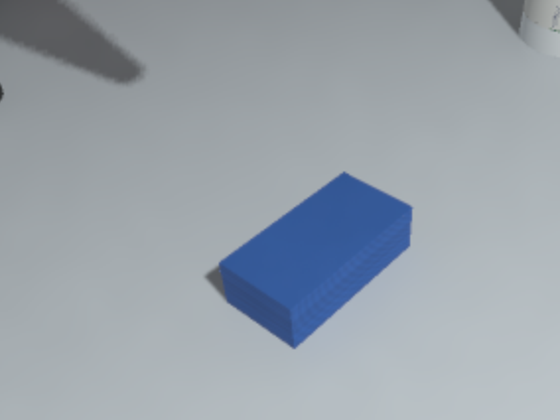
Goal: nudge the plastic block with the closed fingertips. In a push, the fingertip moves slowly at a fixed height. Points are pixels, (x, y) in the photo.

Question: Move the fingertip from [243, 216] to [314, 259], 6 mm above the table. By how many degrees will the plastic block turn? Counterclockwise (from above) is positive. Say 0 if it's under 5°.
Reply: 0
